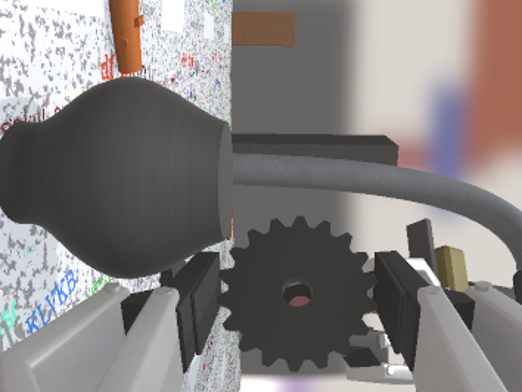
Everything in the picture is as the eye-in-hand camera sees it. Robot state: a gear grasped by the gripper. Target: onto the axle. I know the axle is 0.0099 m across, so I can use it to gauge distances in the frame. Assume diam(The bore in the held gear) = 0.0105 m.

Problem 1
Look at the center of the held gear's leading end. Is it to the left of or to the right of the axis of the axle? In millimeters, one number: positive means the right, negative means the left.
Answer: -2
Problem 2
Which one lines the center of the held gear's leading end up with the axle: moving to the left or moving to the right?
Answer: right
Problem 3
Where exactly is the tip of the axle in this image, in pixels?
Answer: [301, 308]
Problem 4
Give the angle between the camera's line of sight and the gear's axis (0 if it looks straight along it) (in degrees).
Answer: 8 degrees
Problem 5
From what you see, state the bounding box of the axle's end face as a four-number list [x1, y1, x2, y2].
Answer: [288, 295, 313, 320]
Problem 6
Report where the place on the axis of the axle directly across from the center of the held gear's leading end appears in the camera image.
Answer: [303, 304]
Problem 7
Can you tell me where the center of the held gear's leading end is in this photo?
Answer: [297, 296]
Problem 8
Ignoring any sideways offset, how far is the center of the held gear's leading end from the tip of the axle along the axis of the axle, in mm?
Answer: Unclear when looking along the axis: about 0 to 14 mm. A side view would settle it.
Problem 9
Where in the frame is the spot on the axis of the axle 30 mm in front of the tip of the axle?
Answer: [309, 294]
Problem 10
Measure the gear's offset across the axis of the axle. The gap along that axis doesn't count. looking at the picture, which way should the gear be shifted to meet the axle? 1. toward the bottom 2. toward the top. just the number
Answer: 1
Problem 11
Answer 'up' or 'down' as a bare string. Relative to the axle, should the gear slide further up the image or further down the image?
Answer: down
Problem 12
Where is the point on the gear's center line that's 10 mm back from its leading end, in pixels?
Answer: [297, 292]
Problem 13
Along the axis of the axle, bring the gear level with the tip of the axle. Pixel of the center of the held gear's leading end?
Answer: [295, 299]
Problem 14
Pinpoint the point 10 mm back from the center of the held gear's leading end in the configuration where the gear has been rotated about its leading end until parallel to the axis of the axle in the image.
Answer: [299, 290]
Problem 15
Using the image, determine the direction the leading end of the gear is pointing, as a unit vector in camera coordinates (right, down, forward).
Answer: [-0.01, 0.51, 0.86]
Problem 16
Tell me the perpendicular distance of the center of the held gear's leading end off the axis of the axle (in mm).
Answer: 4 mm
